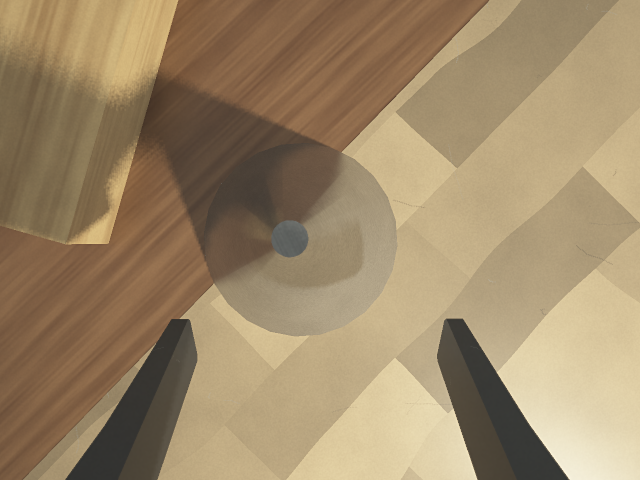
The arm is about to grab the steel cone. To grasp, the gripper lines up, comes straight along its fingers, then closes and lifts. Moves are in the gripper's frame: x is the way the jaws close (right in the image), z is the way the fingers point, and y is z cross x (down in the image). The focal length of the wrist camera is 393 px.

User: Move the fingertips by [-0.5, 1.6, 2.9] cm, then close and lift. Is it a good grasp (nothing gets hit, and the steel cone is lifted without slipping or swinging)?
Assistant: No

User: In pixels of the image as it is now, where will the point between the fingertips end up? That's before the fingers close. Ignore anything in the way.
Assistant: [302, 311]

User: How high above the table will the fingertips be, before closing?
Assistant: 2.2 cm
